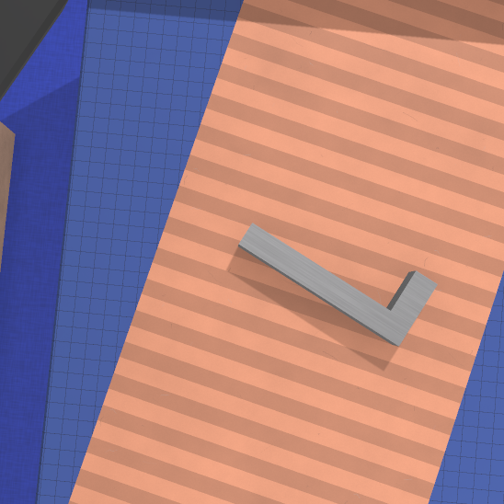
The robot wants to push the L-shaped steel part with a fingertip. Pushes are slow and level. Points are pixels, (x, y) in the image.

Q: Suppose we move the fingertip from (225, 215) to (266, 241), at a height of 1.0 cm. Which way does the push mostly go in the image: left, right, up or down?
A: right

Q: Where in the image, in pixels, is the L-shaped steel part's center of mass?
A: (340, 287)

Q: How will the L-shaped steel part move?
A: It slides along with almost no turn.
